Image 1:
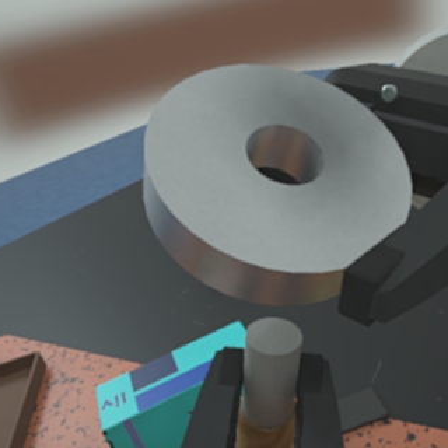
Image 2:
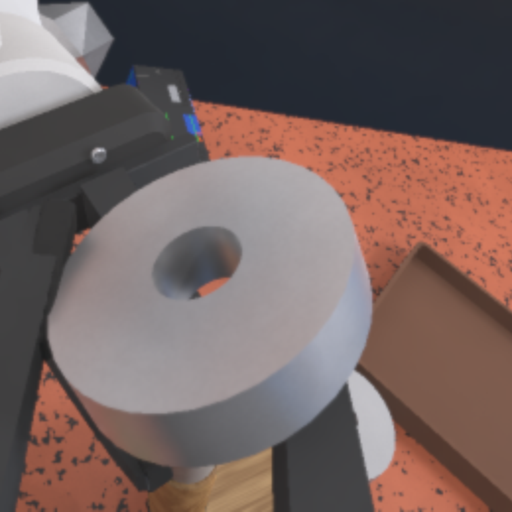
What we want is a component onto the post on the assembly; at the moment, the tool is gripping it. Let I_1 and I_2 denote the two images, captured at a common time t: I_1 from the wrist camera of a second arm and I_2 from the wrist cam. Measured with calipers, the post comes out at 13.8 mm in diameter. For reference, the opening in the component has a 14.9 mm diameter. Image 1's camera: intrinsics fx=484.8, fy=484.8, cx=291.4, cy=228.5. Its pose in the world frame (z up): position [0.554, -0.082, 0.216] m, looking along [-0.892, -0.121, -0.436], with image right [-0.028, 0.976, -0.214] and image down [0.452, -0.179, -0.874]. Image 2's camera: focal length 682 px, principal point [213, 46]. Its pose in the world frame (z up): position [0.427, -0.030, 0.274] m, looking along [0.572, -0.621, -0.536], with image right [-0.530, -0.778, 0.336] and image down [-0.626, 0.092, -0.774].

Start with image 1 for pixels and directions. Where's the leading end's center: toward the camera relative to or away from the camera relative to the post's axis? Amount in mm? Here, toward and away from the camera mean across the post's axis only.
Toward, 2.0 mm
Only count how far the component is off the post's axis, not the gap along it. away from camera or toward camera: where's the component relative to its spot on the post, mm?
toward camera, 2.0 mm
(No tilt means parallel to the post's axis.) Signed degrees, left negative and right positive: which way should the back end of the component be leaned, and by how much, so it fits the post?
-11°
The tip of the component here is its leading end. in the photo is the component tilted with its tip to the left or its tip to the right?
left
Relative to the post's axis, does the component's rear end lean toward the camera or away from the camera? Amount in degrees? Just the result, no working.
Toward, 27 deg
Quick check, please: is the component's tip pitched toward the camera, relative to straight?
No
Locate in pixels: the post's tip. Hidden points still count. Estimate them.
[273, 335]
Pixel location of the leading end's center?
[271, 194]
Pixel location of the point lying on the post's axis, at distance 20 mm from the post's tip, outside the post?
[280, 264]
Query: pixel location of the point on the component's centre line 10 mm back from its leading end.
[282, 161]
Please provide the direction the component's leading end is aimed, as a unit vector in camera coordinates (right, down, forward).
[-0.25, 0.56, 0.79]
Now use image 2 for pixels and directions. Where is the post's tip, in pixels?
[195, 412]
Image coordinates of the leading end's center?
[221, 313]
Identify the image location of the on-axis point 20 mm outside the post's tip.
[203, 374]
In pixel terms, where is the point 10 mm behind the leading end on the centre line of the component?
[201, 270]
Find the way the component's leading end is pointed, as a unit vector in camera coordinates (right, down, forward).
[0.32, 0.84, 0.44]
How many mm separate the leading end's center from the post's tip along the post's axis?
37.6 mm
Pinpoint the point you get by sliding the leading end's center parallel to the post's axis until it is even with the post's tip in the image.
[202, 394]
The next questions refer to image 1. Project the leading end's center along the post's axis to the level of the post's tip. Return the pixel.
[260, 339]
